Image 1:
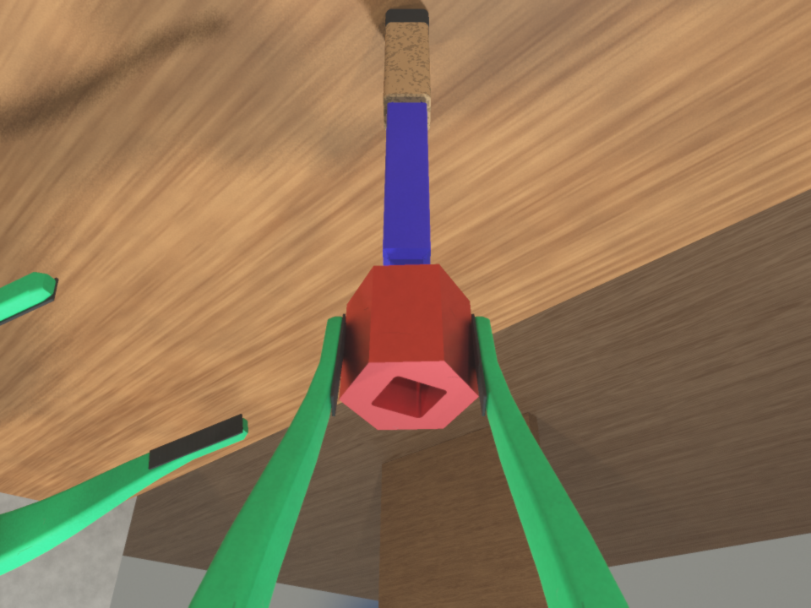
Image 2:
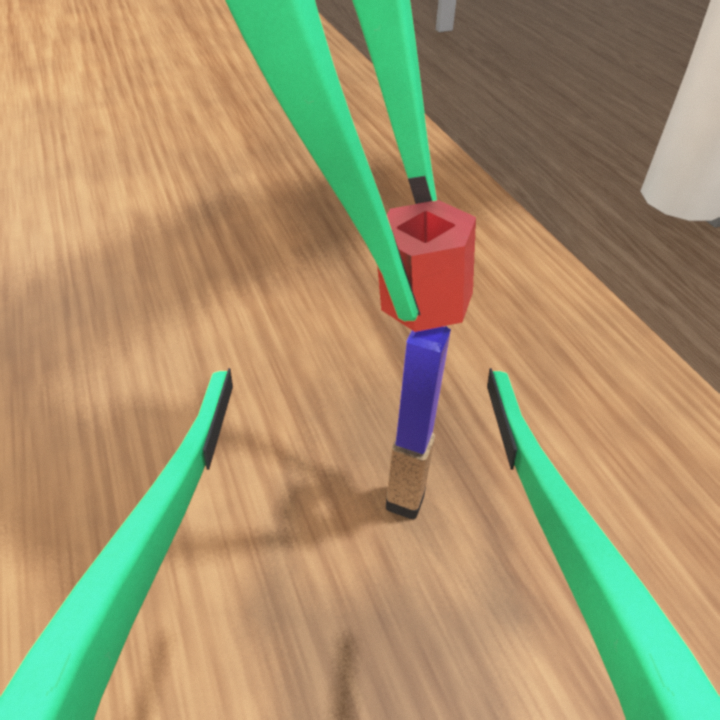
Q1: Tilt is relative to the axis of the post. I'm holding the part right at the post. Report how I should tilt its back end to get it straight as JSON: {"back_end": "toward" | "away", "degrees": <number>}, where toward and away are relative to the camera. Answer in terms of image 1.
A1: {"back_end": "away", "degrees": 7}

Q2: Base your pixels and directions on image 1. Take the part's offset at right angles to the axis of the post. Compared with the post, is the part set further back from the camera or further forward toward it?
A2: Further forward

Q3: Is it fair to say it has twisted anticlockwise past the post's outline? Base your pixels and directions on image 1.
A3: No
